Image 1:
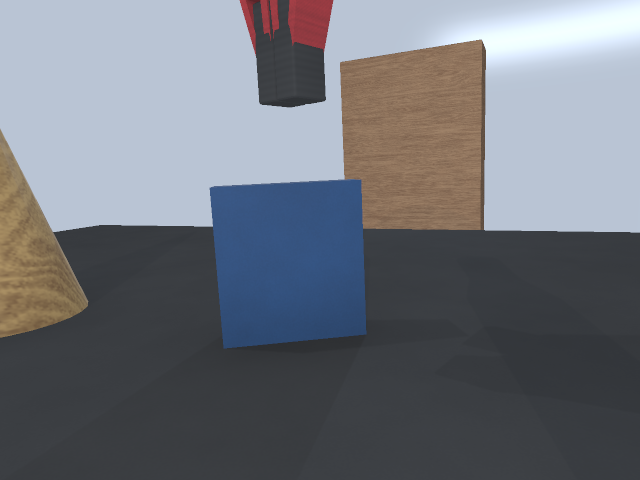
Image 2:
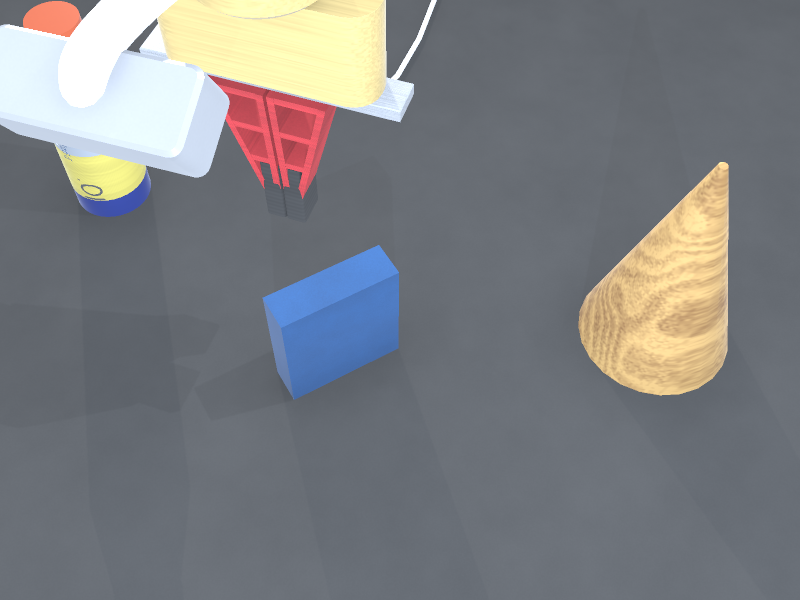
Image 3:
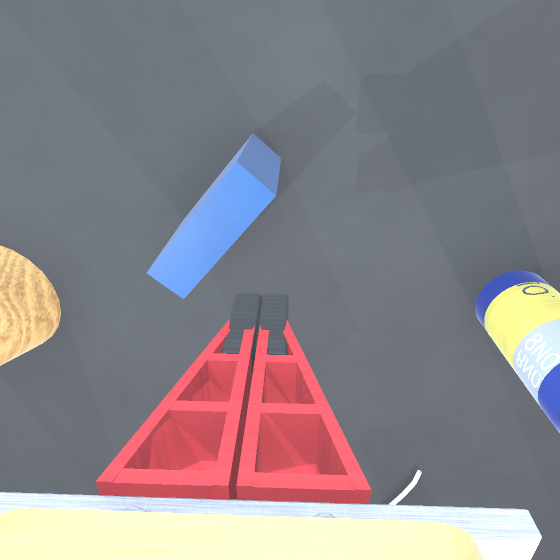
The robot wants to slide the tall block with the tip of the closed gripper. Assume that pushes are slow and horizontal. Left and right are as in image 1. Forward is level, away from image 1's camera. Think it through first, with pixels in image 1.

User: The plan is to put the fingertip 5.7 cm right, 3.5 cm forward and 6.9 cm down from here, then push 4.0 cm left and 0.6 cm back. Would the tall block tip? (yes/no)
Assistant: Center of mass: (290, 260)
Path: (425, 260) to (340, 267)
The push is 3.1 cm up, and the edge of the base is 3.2 cm past the center of mass.
Tipping takes table friction over about 1.0, and most tables have less.
Answer: no
